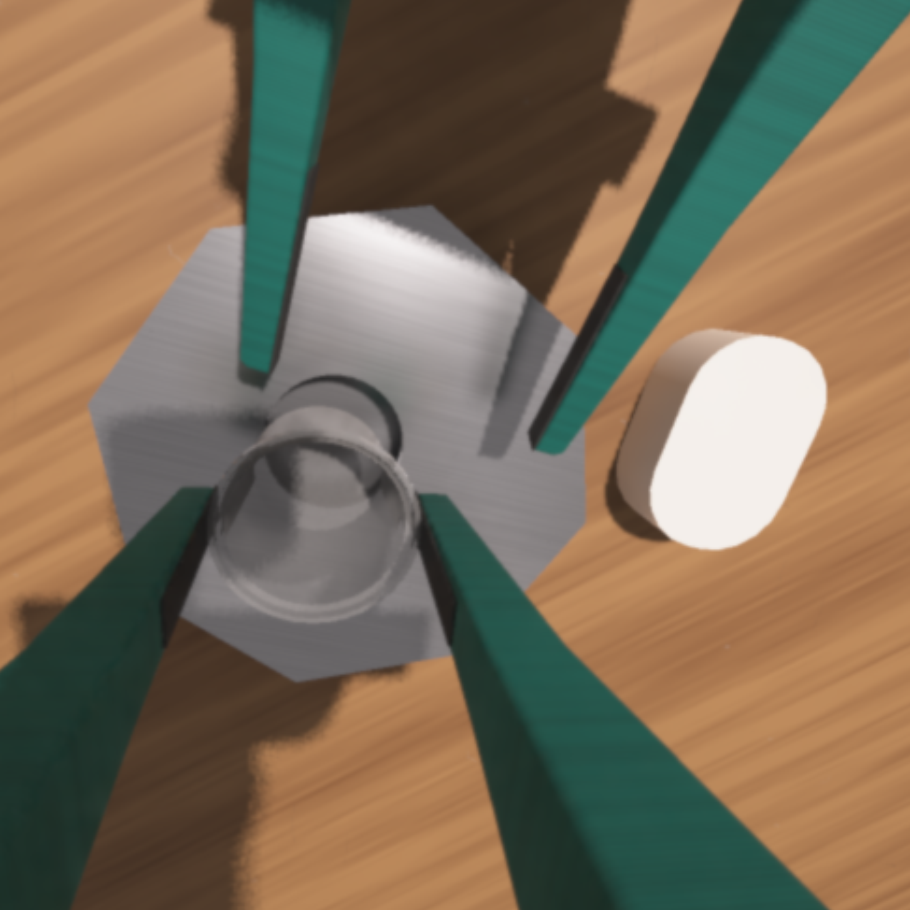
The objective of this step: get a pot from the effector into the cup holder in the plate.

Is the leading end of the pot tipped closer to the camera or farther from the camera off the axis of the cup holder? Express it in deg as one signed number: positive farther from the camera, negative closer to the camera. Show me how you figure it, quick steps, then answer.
Leading end at (318, 471)
20 mm back along its center line: (317, 509)
If it were straight, that would be at (317, 506)
The difference has a component of 3.8 px farther from the camera
At about 4.96 px/mm, that's 3.8 / 4.96 = 0.8 mm
Its tail end leans asin(0.8 / 20) = 2° that way, so its leading end points closer to the camera
Answer: -2
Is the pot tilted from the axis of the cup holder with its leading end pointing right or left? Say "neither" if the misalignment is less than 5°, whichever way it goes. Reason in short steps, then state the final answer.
Leading end at (318, 471)
20 mm back along its center line: (317, 509)
If it were straight, that would be at (317, 506)
The difference has a component of 0.2 px left
At about 5.38 px/mm, that's 0.2 / 5.38 = 0.0 mm
Its tail end leans asin(0.0 / 20) = 0° that way
Answer: neither
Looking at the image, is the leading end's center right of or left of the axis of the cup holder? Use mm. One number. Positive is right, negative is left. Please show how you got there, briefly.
Leading end at (318, 471), cup holder at (334, 443)
Gap along the axis ≈ 12.8 mm
Pushed straight in, it lands at (319, 454)
Its miss has a component of 14.4 px left
Scale that way ≈ 4.19 px/mm
Offset = 14.4 / 4.19 = 3.4 mm
Answer: -3.4
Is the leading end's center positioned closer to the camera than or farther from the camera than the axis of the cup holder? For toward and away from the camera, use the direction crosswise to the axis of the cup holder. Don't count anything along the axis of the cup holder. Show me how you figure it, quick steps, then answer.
Leading end at (318, 471), cup holder at (334, 443)
Gap along the axis ≈ 12.8 mm
Pushed straight in, it lands at (319, 454)
Its miss has a component of 10.6 px farther from the camera
Scale that way ≈ 3.98 px/mm
Offset = 10.6 / 3.98 = 2.7 mm
Answer: farther
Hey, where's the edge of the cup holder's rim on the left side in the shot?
(263, 443)
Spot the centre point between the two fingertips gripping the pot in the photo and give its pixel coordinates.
(317, 504)
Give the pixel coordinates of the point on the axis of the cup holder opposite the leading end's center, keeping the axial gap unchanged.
(334, 459)
